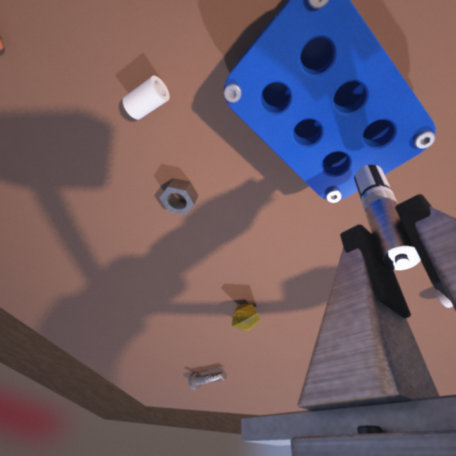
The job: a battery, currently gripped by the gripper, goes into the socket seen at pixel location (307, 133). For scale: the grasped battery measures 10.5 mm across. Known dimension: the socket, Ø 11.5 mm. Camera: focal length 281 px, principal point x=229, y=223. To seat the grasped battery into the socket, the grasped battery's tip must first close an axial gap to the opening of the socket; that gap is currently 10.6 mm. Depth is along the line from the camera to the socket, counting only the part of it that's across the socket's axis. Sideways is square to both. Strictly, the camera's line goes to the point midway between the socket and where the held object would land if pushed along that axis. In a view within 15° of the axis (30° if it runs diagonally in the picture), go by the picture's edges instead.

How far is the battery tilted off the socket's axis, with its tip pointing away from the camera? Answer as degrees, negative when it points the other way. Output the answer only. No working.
-2
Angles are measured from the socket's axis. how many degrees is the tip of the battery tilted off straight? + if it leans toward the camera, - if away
+2°
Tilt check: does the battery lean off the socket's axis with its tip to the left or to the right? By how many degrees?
left, 1°
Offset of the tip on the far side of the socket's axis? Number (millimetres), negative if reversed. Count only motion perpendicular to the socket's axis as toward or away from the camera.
20.7
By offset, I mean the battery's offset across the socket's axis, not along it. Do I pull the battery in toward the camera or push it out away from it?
Pull it in toward the camera, 20.7 mm.
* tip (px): x=367, y=175
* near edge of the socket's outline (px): x=303, y=120
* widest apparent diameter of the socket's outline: 29 px
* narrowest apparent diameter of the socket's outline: 26 px
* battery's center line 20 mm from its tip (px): x=380, y=206
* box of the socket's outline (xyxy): [293, 119, 321, 146]
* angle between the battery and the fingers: 8°
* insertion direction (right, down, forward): [0.17, -0.65, 0.74]
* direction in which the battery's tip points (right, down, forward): [0.14, -0.67, 0.73]
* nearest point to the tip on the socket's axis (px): x=308, y=144
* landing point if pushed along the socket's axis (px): x=363, y=162
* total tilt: 2°
